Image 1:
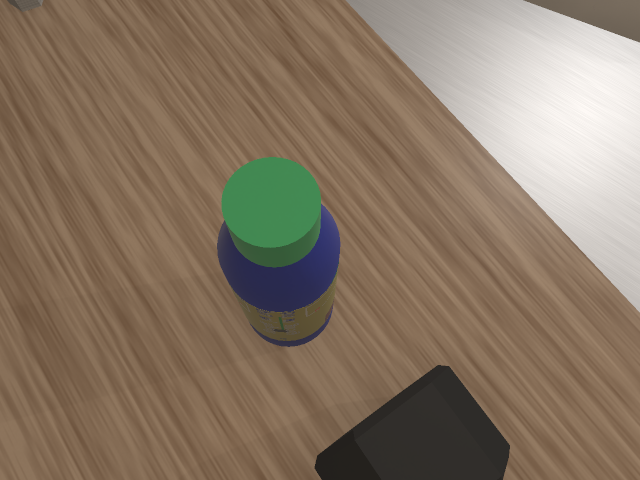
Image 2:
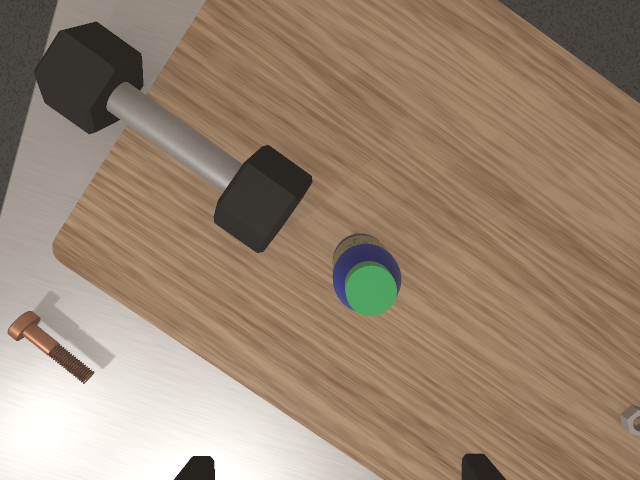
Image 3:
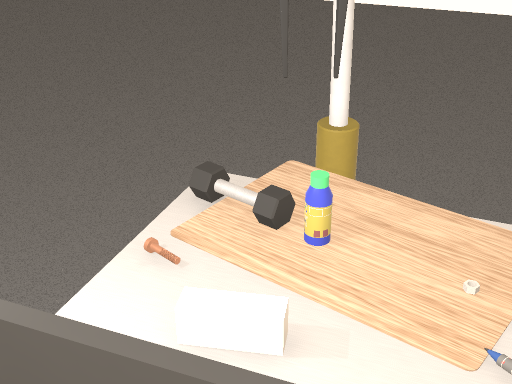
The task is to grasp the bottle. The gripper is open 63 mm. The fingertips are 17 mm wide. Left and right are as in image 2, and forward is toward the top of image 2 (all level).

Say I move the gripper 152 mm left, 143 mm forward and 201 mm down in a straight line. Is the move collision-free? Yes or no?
Yes
